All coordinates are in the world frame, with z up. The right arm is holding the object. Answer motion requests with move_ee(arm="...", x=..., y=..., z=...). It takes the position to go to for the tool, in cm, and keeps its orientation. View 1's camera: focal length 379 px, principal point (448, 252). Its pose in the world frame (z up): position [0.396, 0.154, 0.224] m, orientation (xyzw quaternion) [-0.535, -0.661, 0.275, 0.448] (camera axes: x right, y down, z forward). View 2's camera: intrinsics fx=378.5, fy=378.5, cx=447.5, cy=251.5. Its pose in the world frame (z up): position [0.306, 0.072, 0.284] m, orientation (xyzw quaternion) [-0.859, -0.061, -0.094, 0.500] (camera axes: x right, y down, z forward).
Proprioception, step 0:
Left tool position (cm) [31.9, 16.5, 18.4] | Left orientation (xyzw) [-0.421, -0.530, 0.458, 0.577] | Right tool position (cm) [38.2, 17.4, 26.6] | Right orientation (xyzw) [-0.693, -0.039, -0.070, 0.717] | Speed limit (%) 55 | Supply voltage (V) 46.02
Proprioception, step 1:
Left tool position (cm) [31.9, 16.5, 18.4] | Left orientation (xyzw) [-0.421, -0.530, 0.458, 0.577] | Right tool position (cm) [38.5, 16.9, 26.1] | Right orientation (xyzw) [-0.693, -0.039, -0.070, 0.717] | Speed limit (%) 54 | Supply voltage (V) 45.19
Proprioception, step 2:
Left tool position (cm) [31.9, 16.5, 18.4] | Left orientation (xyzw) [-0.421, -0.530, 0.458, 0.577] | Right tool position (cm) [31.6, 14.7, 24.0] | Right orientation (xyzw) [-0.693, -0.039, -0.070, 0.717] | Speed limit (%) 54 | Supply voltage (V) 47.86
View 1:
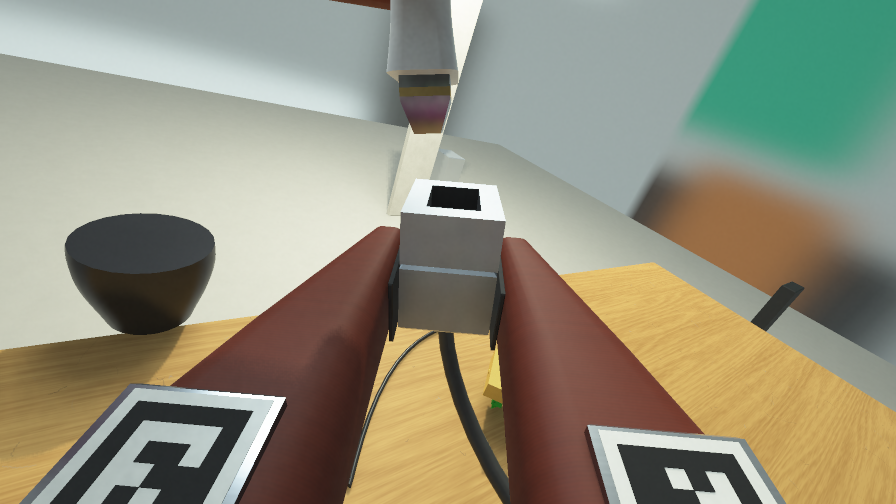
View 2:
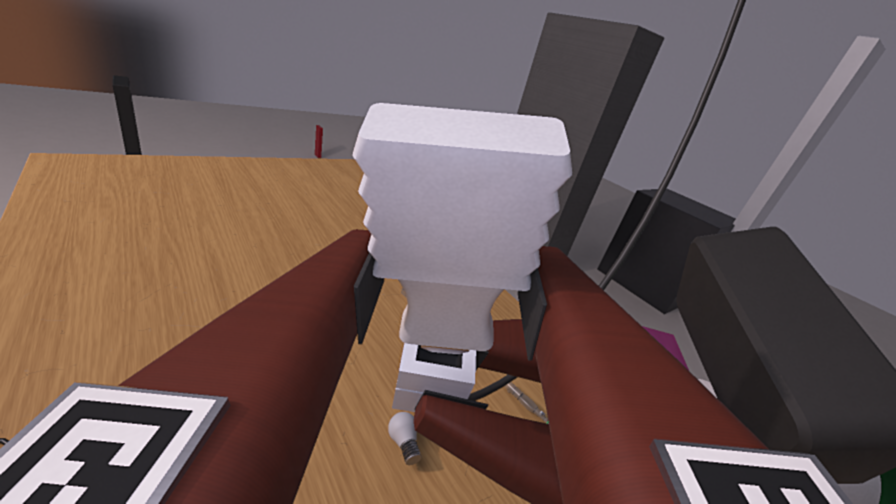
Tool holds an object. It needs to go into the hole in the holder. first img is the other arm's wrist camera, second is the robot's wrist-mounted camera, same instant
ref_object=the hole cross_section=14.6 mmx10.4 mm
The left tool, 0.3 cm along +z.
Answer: move_ee(arm="left", x=31.9, y=16.5, z=18.7)

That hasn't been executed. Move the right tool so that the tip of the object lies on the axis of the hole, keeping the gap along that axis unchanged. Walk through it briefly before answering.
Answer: Now at [31.6, 14.7, 24.0]
Move by [0.0, 0.6, 0.1]
x: 31.6 + 0.0 = 31.6
y: 14.7 + 0.6 = 15.3
z: 24.0 + 0.1 = 24.1
=> move_ee(arm="right", x=31.6, y=15.3, z=24.1)

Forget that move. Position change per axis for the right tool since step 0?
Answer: [-6.6, -2.7, -2.6]

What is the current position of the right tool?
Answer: [31.6, 14.7, 24.0]
